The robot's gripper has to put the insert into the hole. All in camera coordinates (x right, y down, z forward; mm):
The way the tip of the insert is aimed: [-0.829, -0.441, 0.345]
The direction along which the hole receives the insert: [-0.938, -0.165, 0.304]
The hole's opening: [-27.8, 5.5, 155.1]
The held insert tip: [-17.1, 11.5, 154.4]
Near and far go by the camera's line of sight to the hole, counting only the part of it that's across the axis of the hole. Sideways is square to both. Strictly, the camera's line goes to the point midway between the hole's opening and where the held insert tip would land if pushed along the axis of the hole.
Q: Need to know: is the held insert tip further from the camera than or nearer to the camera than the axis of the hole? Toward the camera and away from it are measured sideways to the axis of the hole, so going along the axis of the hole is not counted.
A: further
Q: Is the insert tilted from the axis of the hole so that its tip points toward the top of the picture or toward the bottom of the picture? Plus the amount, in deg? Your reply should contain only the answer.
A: 17° up
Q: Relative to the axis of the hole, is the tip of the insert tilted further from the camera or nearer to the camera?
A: further
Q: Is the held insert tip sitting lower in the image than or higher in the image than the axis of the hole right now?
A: lower
